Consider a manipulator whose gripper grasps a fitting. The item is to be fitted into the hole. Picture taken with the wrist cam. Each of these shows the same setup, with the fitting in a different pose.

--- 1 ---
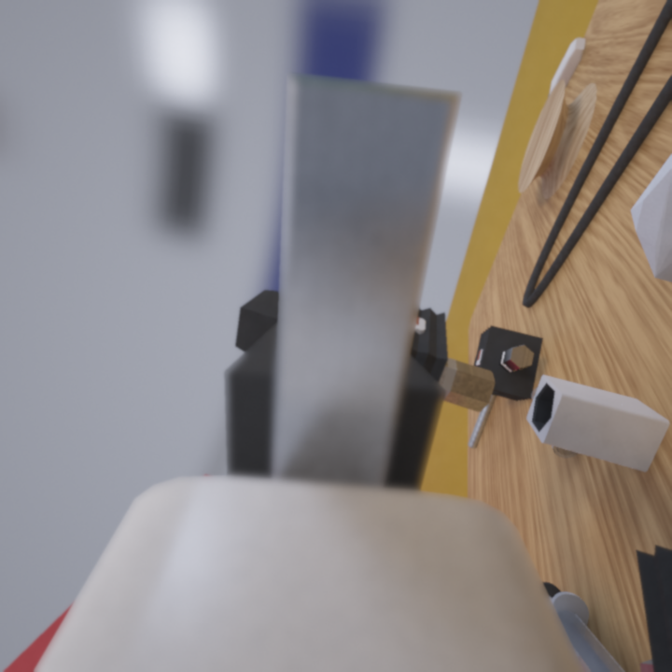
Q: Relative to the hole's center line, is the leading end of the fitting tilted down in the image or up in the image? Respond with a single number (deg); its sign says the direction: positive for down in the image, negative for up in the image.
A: 3
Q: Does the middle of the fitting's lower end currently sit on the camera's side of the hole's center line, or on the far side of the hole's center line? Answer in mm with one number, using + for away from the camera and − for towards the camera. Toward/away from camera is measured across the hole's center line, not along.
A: -10.7
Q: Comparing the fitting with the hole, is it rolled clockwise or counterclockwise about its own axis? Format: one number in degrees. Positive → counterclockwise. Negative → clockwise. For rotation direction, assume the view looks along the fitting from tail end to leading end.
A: -11
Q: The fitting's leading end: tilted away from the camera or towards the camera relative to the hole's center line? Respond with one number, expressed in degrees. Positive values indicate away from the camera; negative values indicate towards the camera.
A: 2
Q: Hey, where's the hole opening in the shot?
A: (542, 407)
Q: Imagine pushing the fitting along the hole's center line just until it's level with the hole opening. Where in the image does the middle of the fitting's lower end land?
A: (556, 411)
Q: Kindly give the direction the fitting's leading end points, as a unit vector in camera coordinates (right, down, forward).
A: [0.95, 0.30, -0.11]
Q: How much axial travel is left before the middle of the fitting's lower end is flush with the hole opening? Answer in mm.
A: 21.1 mm

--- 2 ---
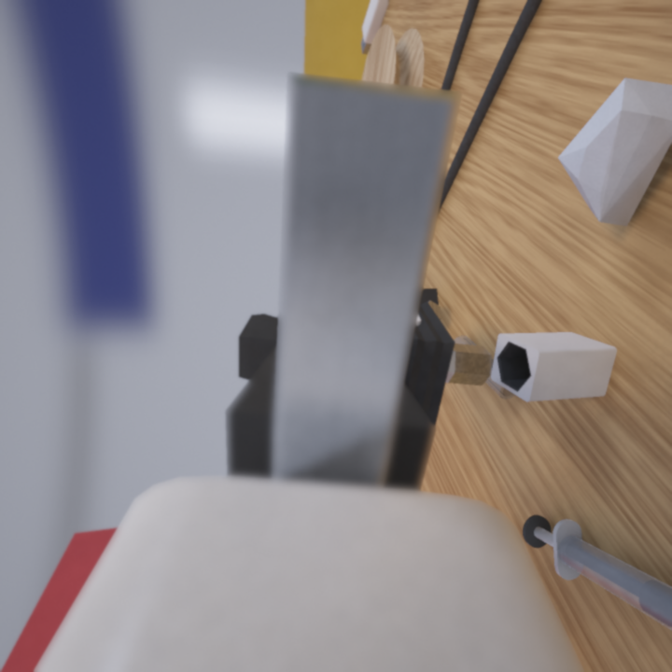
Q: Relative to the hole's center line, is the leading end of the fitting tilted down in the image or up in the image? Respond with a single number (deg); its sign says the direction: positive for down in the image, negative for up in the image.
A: 8
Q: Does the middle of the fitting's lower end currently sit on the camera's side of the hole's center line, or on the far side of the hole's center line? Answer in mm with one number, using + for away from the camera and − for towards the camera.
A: 3.4
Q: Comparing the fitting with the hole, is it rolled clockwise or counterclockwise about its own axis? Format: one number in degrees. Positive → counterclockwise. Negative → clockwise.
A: -7
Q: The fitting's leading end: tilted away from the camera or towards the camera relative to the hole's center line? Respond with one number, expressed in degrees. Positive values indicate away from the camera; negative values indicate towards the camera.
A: -12
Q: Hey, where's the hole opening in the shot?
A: (513, 366)
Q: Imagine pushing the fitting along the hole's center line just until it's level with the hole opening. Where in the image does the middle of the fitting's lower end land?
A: (506, 364)
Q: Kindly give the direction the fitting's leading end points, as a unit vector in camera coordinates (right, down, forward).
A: [1.00, 0.09, 0.03]
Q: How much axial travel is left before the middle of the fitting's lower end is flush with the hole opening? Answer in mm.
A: 8.8 mm
